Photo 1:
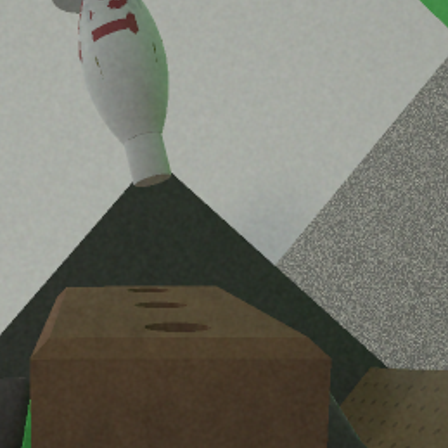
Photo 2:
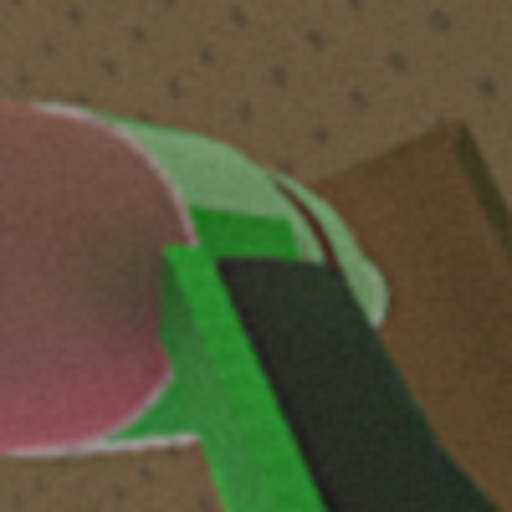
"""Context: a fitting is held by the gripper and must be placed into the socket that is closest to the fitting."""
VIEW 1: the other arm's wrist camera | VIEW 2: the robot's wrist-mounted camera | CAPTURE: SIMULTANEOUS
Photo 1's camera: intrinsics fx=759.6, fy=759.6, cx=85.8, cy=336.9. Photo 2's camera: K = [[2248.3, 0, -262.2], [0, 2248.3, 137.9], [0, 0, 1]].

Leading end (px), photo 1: (152, 180)
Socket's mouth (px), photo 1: (148, 290)
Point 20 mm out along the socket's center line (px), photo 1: (149, 169)
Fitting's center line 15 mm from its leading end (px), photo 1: (131, 95)
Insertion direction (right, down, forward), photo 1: [0.00, 0.99, 0.16]
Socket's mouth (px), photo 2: (342, 298)
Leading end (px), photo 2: (342, 297)
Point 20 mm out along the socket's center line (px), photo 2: (342, 320)
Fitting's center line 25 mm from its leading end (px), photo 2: (217, 290)
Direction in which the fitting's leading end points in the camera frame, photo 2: [0.53, 0.08, 0.84]
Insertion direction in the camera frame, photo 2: [0.26, -0.01, 0.97]
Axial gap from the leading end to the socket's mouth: 18.3 mm
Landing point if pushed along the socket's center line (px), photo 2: (341, 280)
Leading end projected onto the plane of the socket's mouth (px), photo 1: (151, 289)

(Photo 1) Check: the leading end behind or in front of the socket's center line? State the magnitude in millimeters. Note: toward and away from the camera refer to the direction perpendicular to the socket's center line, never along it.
1.3 mm behind

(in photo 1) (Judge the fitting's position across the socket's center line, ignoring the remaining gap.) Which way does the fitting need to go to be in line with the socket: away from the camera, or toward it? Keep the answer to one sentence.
It needs to go toward the camera.

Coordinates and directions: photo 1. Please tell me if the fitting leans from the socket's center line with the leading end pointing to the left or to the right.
Right

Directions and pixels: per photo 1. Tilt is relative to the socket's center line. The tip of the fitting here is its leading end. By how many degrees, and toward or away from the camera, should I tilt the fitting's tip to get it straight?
11 degrees, away from the camera.
